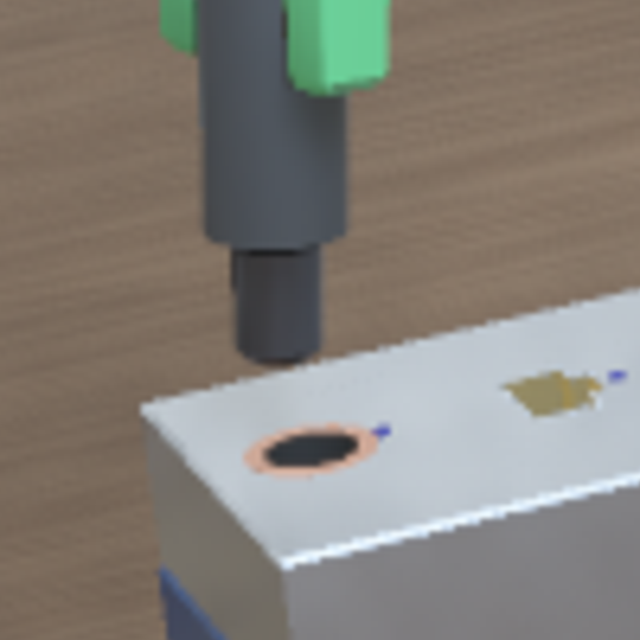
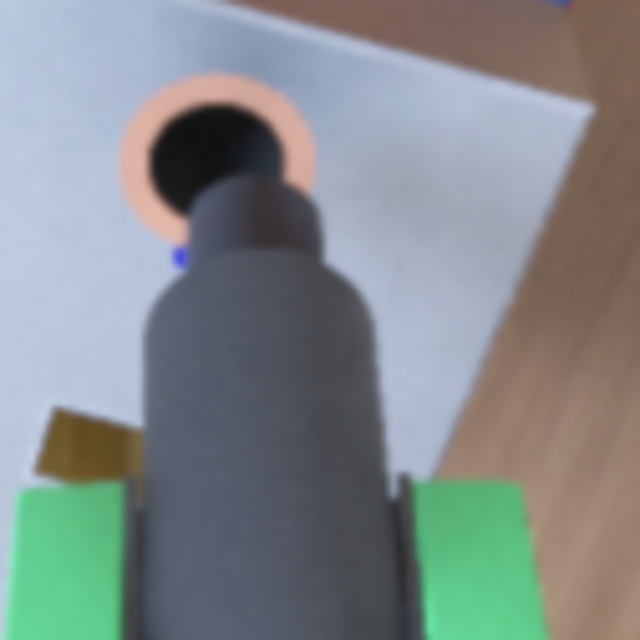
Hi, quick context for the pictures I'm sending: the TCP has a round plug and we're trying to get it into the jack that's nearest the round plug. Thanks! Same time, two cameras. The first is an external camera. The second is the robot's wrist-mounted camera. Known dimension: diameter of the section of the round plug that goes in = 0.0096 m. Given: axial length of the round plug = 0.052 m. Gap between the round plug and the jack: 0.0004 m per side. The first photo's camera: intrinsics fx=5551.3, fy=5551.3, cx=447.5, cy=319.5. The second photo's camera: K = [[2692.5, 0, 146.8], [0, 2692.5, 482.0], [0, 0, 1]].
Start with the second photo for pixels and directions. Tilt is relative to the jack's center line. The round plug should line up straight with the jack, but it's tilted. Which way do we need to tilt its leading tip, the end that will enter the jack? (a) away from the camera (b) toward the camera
a
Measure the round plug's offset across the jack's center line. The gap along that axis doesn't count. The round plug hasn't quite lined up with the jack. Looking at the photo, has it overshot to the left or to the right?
It has overshot to the right.
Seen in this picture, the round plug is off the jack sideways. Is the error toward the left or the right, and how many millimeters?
Toward the right, 2.5 mm
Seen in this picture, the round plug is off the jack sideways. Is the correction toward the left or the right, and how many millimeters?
Toward the left, 2.5 mm
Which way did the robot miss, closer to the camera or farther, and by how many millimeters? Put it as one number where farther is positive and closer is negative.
-0.8 mm
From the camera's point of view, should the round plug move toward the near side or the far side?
Toward the far side.
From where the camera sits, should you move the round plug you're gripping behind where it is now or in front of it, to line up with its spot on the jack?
Behind
